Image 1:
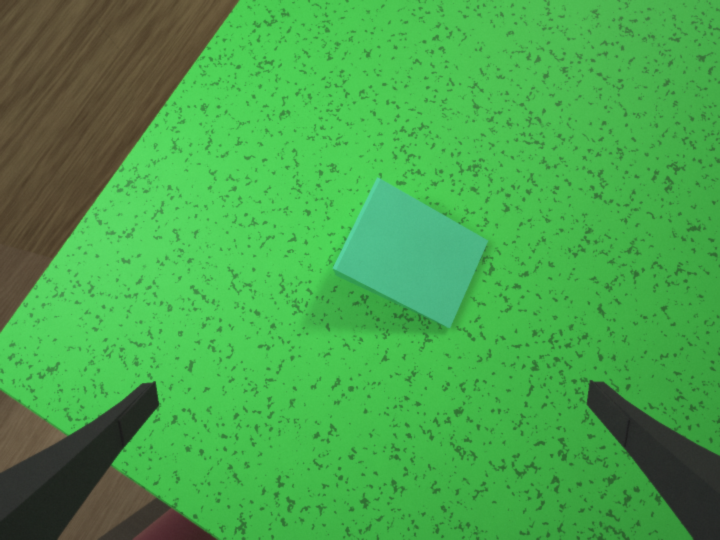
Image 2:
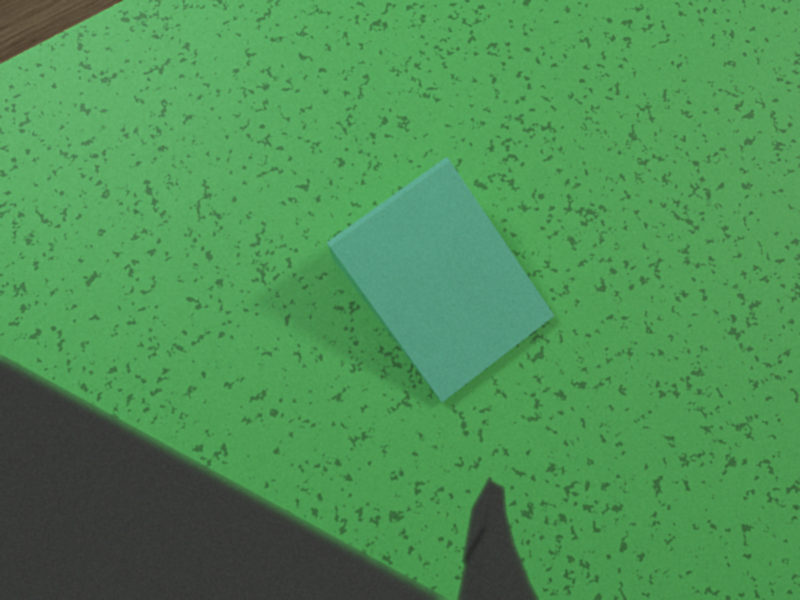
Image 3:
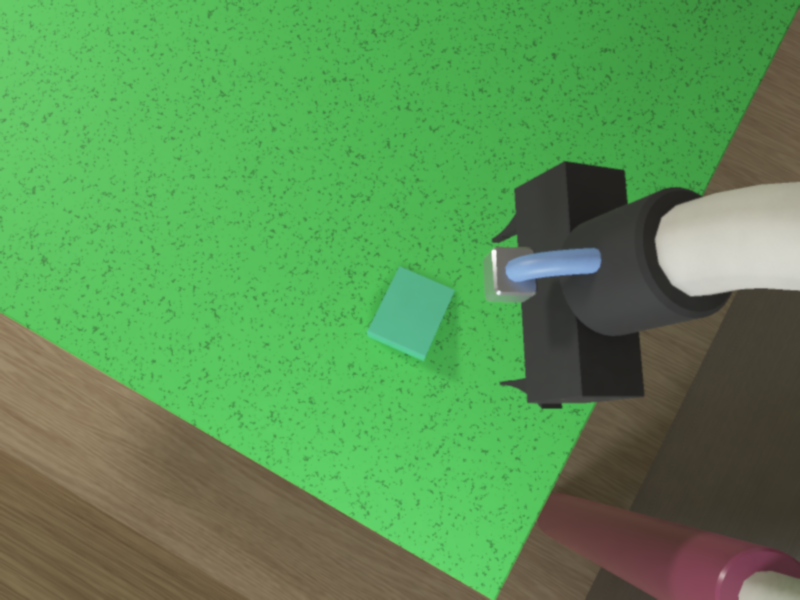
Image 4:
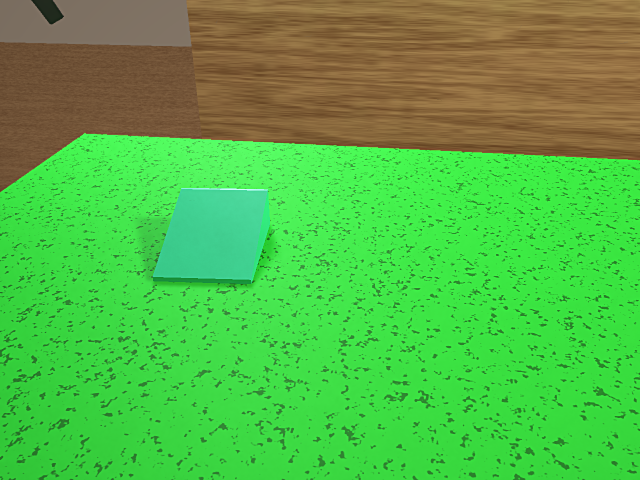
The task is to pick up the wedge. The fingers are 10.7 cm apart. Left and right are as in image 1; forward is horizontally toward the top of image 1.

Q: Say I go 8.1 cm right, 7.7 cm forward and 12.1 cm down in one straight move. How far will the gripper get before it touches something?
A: All the way
